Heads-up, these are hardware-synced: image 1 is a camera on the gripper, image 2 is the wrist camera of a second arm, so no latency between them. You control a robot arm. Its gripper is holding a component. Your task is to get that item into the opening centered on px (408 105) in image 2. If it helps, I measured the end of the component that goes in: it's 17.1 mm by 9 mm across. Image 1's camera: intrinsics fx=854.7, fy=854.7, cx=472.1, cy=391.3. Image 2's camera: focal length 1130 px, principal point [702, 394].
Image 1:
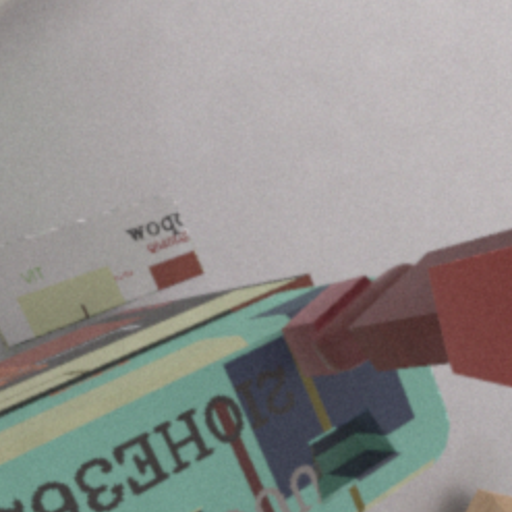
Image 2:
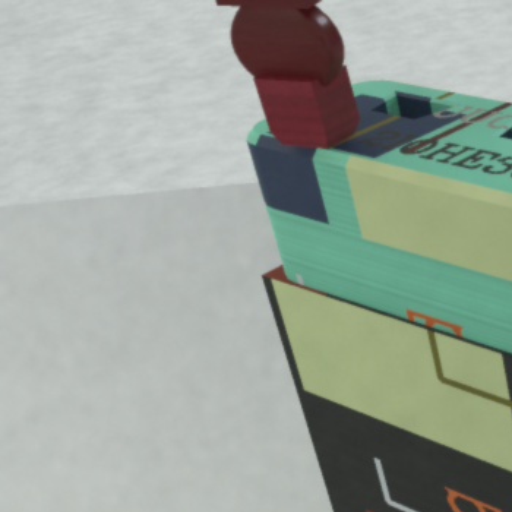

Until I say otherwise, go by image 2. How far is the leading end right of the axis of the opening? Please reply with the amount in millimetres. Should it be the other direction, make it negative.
-19.9
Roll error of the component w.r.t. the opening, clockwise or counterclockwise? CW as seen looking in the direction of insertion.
Counterclockwise
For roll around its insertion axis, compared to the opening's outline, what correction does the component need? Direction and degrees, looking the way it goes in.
Clockwise 15°
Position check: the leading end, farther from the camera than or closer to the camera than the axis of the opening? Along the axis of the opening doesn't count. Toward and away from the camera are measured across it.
Closer
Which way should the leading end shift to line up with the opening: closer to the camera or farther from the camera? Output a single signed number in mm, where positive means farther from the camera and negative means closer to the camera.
13.3
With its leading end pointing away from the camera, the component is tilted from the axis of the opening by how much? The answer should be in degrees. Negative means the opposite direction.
3
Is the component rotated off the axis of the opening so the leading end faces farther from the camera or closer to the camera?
Farther
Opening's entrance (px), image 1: [352, 451]
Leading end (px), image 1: [313, 328]
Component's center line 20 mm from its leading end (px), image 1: [375, 315]
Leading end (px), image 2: [315, 139]
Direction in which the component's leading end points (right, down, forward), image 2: [0.07, 0.80, 0.59]
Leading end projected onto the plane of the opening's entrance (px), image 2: [315, 141]
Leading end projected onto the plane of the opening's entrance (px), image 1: [312, 328]
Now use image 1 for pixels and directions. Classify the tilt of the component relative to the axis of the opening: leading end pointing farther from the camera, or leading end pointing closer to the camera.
Farther
